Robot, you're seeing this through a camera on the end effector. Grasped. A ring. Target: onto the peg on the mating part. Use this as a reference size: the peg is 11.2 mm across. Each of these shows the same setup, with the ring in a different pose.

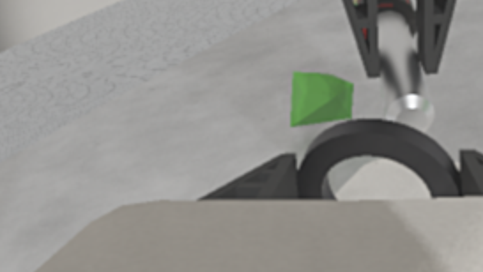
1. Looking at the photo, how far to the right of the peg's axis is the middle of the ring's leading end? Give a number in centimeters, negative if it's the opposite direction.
-0.88

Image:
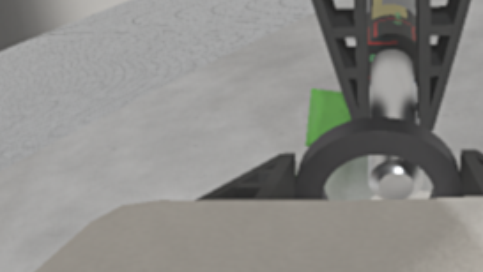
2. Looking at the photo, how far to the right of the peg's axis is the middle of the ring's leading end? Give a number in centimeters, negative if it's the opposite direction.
-0.36
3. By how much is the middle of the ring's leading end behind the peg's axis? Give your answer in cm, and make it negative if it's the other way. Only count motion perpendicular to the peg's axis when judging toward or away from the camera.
-0.20

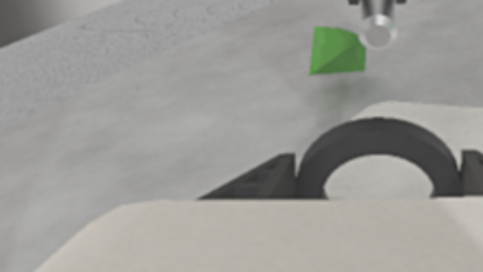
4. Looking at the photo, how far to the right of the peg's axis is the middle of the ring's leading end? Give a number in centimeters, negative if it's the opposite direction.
0.00
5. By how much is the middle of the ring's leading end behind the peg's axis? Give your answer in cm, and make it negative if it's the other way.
0.00

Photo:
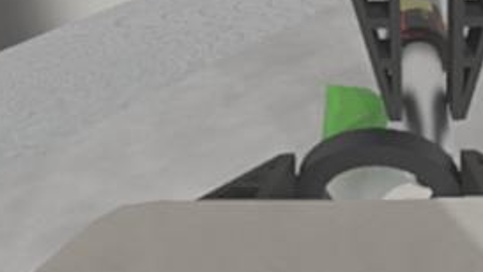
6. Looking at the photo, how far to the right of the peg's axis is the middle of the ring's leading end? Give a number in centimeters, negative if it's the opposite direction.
-1.07
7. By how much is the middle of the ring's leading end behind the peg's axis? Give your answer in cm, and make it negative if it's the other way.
-0.22

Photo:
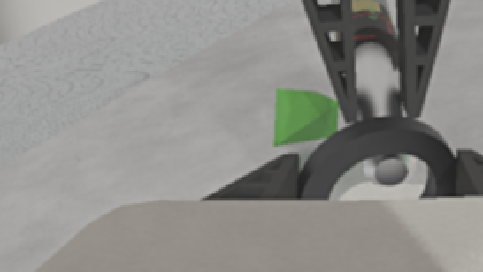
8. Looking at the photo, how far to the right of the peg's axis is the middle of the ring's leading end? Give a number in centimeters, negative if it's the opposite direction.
-0.35
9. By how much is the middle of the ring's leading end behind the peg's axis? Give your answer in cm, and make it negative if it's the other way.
-0.32

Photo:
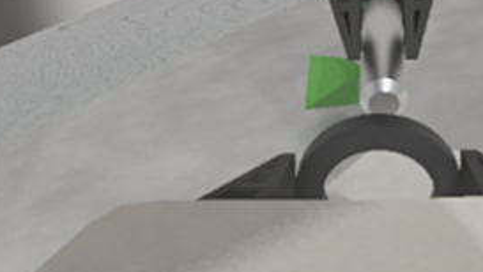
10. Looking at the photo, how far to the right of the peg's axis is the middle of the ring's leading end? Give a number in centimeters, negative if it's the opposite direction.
-0.13
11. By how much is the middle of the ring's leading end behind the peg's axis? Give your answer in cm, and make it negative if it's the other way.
0.24

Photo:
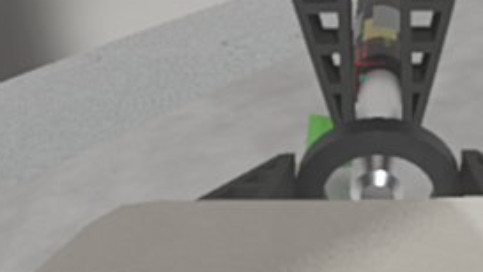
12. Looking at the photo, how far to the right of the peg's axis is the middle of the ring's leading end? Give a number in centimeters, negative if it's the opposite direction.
0.03
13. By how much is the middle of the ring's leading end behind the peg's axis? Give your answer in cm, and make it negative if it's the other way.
-0.62

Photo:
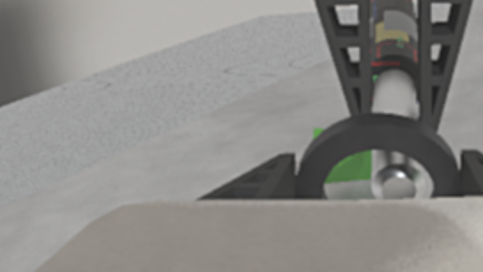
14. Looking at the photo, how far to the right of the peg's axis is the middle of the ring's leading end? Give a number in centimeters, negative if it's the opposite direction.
-0.41
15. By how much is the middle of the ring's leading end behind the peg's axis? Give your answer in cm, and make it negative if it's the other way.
-0.38
